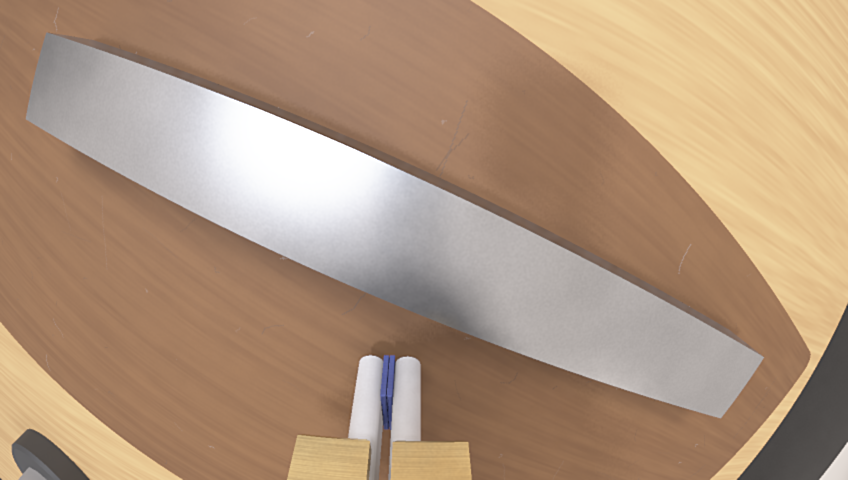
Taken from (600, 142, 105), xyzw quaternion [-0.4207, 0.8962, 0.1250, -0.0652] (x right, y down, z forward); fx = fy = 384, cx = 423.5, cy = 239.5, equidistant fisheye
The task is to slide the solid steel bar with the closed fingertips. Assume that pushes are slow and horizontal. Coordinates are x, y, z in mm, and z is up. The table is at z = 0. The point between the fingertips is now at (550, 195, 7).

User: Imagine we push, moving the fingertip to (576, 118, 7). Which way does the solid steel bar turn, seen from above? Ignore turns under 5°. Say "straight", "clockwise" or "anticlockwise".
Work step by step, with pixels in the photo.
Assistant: The push goes from (390, 373) to (546, 148).
In the photo, it goes mostly up.
The center of mass is at (418, 236). Projected to the push's height, it's at (418, 231).
The push's line passes right of the center of mass.
Pushing up, right of the center of mass, turns it counterclockwise.
Answer: anticlockwise

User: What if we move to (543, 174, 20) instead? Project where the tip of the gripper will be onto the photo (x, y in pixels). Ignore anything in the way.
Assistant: (462, 375)

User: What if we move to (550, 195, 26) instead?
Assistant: (386, 412)

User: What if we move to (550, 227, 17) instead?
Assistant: (316, 436)
